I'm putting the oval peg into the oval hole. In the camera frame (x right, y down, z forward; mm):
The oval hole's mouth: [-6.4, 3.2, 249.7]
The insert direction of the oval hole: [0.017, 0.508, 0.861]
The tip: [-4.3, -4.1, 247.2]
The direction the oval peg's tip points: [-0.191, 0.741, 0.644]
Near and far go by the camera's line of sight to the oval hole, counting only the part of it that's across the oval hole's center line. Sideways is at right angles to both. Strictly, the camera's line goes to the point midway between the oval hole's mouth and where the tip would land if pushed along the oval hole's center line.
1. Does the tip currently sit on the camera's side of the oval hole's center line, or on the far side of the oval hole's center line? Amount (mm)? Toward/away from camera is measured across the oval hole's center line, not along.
Far side, 4.8 mm

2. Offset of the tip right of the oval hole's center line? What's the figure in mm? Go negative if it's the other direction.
2.5

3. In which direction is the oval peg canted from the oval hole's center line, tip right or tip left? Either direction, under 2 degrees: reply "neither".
Left

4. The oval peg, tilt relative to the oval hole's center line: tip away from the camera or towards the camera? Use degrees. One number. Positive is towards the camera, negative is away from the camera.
18
